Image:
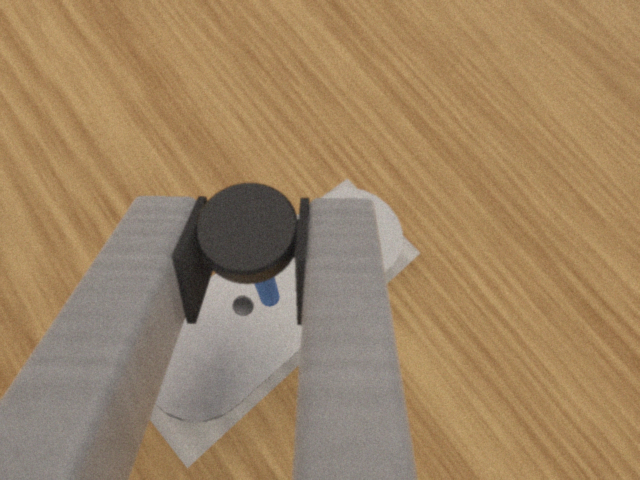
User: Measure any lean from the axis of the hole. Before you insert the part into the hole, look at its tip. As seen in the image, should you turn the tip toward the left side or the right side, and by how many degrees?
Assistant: The left side, 13 degrees
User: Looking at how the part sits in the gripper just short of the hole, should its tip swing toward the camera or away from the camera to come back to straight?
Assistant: Its tip should swing 5° toward the camera.
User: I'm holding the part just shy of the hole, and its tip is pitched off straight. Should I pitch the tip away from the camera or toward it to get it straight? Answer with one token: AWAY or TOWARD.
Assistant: TOWARD
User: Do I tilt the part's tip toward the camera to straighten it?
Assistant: Yes.
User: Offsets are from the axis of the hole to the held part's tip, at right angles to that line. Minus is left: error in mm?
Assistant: 5.2 mm
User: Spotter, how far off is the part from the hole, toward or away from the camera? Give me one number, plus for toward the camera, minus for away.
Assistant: +3.2 mm
